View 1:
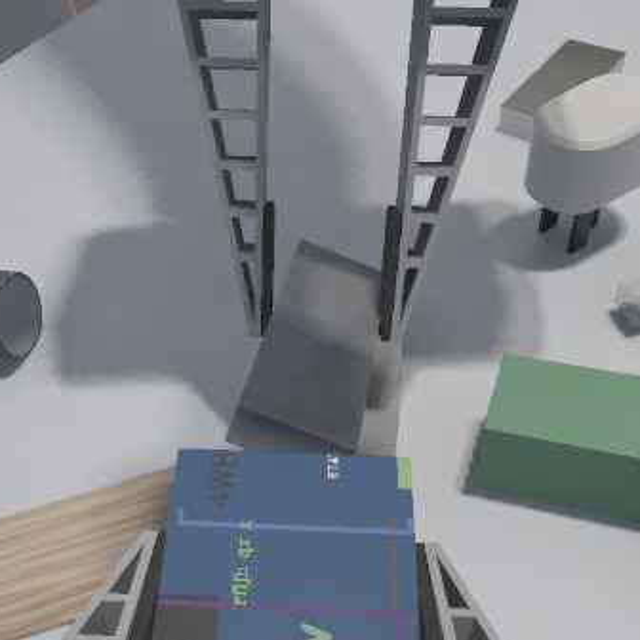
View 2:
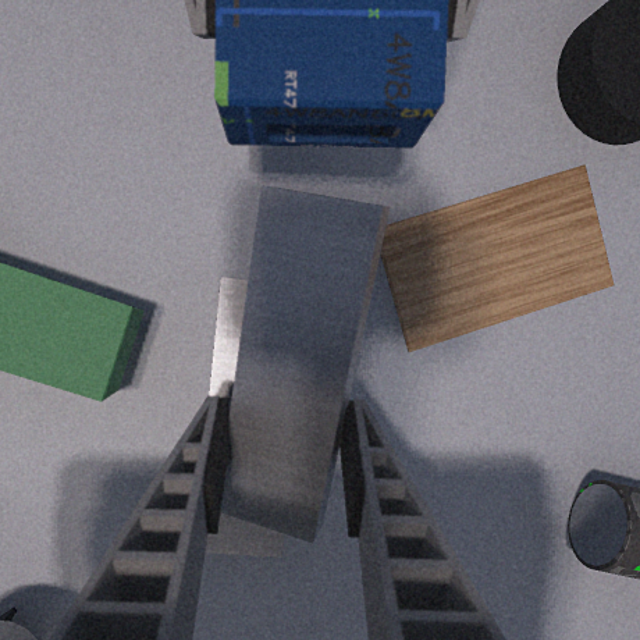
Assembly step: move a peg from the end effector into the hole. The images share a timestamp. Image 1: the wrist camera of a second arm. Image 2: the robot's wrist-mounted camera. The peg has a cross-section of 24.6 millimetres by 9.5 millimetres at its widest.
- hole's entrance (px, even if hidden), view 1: (286, 494)
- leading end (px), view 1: (289, 445)
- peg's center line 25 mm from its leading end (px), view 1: (309, 376)
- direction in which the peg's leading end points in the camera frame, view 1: [-0.18, 0.67, -0.72]
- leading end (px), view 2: (326, 196)
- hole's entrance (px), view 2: (329, 134)
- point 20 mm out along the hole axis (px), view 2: (326, 236)
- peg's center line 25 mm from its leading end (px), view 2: (305, 316)
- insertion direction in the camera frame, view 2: [0.02, -1.00, -0.06]
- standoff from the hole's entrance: 11.9 mm
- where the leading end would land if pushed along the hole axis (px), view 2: (328, 135)
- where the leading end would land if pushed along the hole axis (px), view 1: (287, 496)
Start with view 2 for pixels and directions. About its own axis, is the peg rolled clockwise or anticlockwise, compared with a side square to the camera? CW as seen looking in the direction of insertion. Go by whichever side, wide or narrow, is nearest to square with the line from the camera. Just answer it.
anticlockwise
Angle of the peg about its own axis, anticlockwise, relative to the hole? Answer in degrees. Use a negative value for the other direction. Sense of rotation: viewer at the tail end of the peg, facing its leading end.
17
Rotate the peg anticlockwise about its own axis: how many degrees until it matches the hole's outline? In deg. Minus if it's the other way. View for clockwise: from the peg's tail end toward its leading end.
-17
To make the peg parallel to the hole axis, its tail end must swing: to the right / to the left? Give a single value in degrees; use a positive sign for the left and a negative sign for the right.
-9
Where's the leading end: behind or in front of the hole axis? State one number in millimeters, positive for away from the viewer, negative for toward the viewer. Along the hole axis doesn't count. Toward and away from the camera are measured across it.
1.0
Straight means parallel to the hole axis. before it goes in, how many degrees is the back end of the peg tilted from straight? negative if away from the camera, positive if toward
-15°
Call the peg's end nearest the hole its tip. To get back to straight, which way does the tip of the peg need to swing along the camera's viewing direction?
Away from the camera
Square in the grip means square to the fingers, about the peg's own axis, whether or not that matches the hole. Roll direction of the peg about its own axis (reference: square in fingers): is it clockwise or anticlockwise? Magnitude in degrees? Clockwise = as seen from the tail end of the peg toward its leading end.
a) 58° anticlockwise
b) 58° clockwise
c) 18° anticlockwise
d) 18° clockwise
c
